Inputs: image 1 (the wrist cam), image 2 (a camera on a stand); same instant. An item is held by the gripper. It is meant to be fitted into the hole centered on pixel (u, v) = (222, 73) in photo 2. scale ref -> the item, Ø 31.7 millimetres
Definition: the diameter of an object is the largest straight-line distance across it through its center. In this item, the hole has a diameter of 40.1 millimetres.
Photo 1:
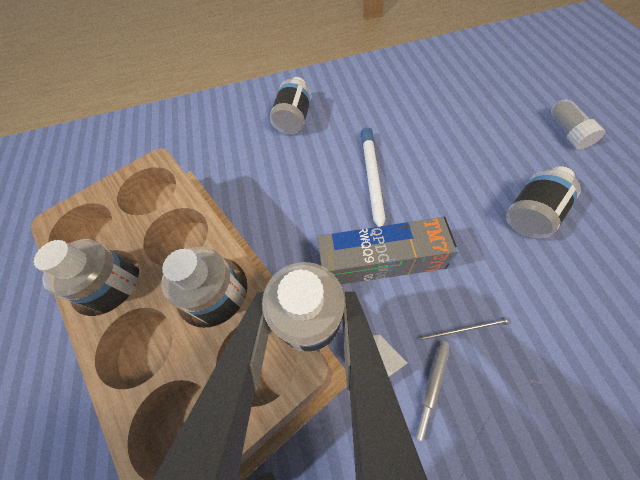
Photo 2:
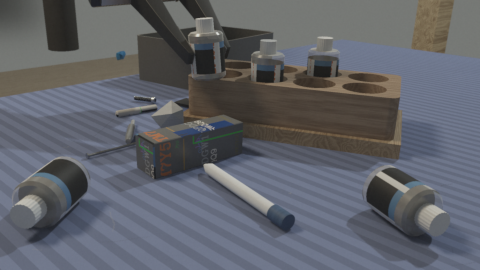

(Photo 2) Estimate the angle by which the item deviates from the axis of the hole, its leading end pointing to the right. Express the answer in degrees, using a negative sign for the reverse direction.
5
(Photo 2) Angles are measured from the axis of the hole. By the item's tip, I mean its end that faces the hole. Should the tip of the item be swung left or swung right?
It should be swung left.
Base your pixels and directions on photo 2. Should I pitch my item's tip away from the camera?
Yes.
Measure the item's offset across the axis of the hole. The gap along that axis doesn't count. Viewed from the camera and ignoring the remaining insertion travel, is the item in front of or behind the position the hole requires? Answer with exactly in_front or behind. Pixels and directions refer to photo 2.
in_front
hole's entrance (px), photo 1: (256, 360)
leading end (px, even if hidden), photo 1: (309, 319)
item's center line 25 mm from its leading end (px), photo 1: (305, 308)
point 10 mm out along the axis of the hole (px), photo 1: (250, 357)
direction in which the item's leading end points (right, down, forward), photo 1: [0.02, 0.41, 0.91]
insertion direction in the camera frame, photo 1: [0.08, 0.47, 0.88]
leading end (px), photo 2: (209, 77)
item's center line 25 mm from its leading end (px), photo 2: (206, 50)
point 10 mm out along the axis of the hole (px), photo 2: (222, 63)
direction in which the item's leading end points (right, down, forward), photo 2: [0.06, 0.94, 0.32]
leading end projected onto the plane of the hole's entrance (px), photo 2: (209, 80)
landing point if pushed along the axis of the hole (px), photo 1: (309, 320)
